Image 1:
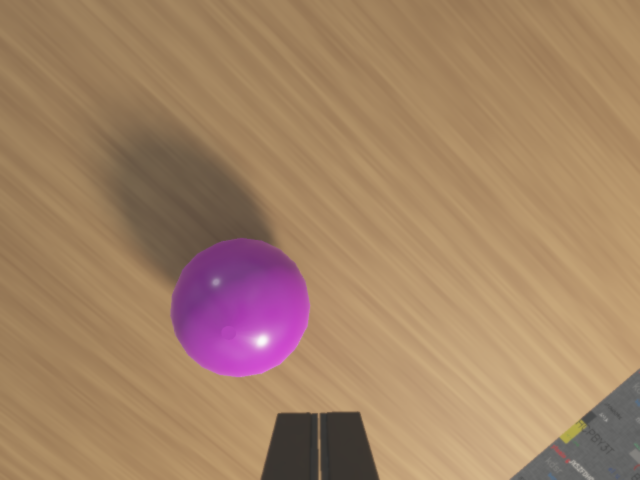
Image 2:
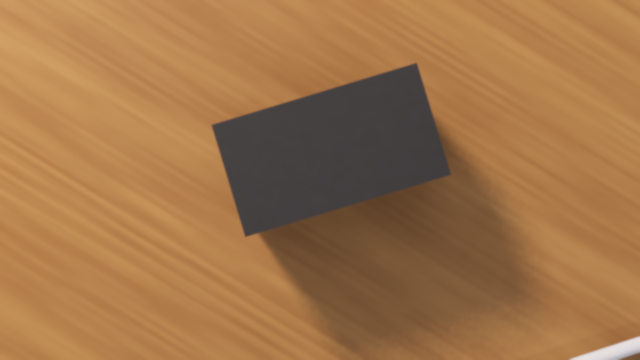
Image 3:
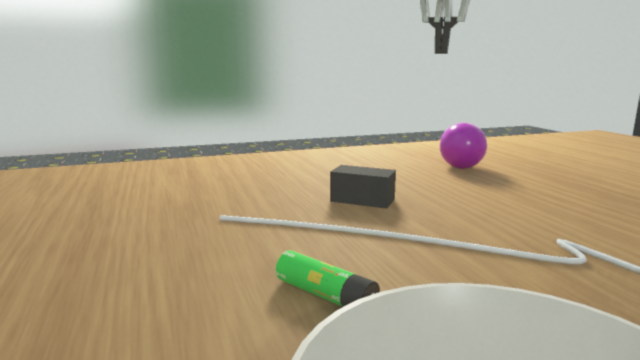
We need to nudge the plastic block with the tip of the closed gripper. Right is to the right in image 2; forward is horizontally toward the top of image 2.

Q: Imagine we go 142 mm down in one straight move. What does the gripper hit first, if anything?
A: The ball
